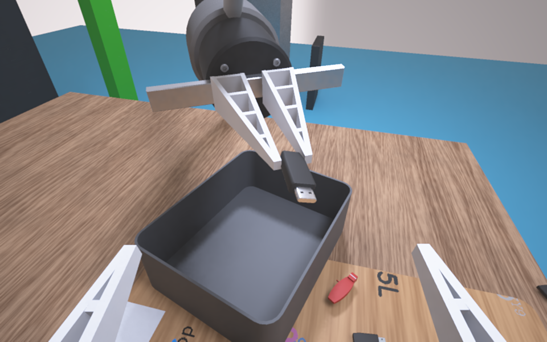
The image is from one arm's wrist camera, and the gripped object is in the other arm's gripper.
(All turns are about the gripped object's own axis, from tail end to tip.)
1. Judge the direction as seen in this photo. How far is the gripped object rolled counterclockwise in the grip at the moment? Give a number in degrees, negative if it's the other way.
-15.8
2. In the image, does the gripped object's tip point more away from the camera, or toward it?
toward
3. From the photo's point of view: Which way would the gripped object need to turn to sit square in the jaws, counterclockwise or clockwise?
counterclockwise
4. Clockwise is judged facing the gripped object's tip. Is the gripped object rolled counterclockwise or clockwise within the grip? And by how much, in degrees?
clockwise, 15.8°
